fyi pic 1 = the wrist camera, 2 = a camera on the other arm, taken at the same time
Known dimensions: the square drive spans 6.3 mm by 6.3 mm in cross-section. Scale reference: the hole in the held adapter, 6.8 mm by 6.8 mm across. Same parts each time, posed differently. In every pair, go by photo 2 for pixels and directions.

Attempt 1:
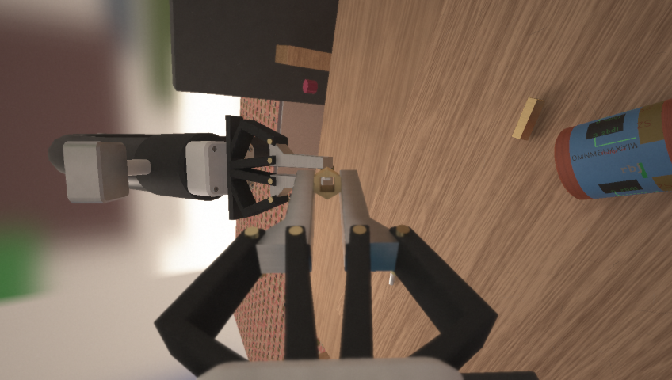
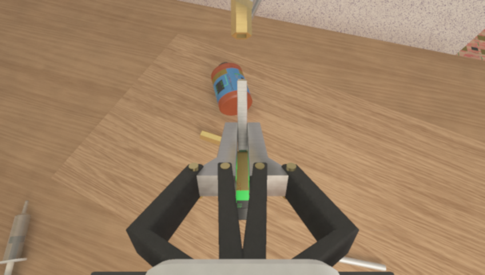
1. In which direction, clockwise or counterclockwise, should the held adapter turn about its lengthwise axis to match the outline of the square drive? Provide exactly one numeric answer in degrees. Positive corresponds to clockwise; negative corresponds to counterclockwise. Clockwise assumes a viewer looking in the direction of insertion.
0
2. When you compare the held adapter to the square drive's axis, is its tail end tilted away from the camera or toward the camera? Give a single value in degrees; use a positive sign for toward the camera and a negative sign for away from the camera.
0
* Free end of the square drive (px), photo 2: [241, 79]

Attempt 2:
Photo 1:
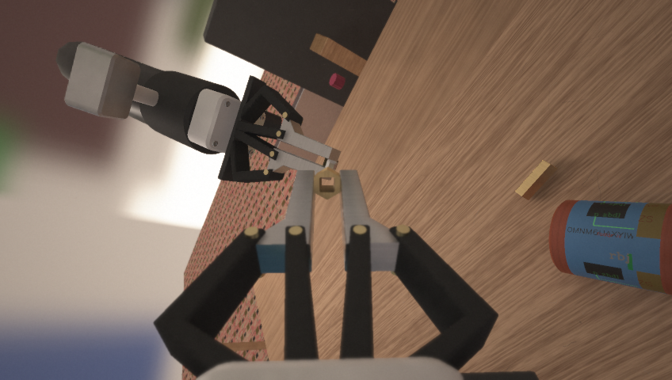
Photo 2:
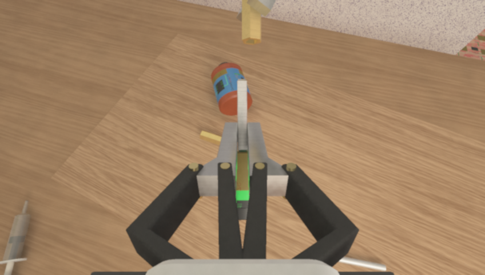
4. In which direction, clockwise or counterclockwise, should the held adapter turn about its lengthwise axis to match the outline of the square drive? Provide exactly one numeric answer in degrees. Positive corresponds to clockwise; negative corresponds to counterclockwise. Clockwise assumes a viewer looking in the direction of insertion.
19
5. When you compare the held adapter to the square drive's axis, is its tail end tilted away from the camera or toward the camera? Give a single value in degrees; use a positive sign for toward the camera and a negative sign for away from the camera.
1
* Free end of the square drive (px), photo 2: [241, 79]

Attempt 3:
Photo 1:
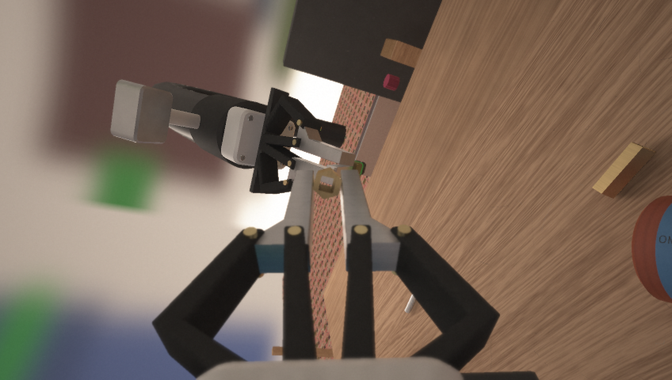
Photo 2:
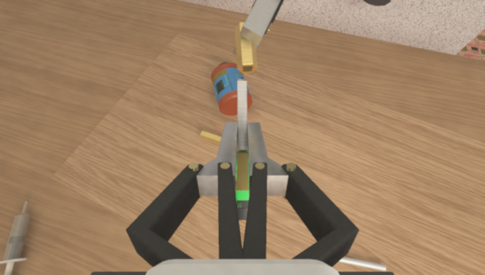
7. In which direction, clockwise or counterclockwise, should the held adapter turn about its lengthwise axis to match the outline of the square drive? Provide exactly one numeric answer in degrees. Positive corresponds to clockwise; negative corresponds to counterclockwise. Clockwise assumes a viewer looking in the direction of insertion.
0
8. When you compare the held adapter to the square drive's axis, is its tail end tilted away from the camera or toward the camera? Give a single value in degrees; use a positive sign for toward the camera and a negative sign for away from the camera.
-16
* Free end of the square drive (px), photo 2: [241, 79]

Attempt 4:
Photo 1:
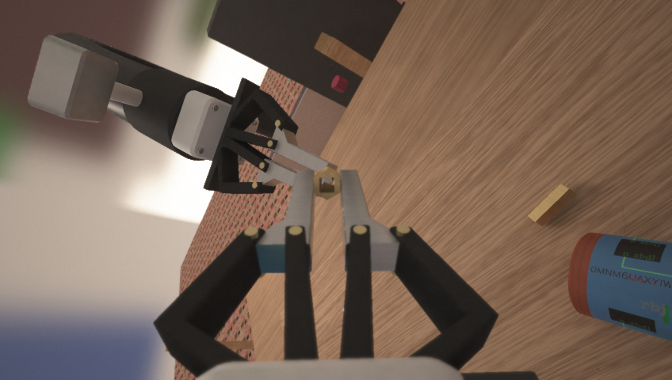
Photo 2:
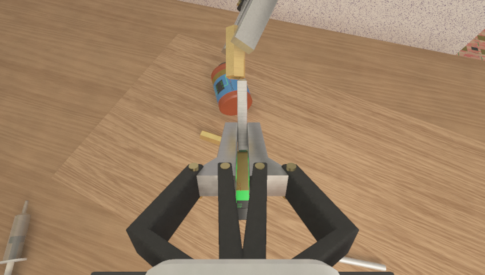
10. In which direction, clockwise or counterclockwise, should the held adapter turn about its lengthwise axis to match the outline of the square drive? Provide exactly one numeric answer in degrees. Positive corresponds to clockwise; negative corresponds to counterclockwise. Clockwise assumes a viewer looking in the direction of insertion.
21
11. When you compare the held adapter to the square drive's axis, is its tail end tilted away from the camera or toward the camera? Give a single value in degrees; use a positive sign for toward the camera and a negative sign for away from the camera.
1
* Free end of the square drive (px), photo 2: [241, 79]

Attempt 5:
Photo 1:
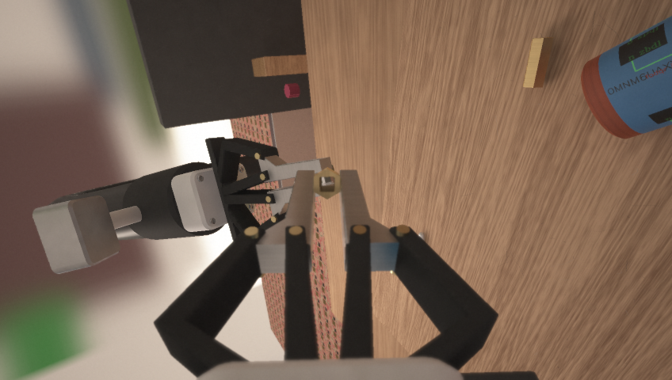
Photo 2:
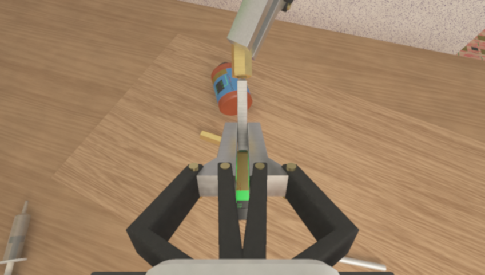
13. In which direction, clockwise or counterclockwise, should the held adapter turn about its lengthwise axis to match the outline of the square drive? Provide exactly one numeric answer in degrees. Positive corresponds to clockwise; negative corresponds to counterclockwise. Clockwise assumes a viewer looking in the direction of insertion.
-13
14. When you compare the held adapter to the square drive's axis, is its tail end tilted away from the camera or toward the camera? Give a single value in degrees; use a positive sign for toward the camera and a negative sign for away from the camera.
0
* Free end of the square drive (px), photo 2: [241, 79]

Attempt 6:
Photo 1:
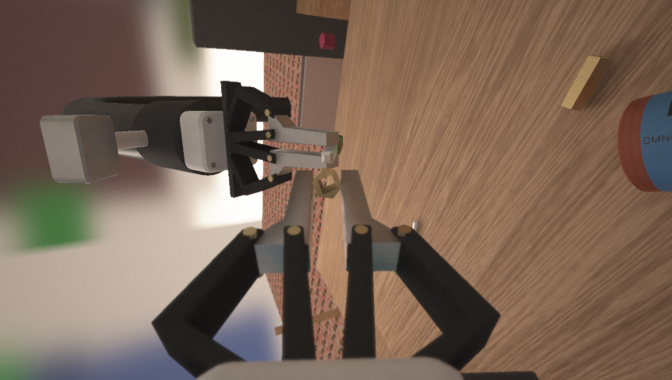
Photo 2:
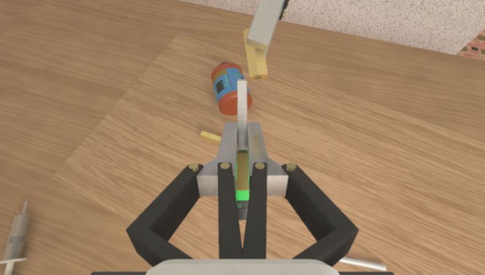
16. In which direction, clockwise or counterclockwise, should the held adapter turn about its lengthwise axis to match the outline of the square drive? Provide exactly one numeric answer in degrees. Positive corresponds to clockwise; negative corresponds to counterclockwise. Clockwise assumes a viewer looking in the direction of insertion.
22
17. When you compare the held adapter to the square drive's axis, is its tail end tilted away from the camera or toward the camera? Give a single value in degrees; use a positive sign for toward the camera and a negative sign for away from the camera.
-5
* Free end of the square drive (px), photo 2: [241, 79]
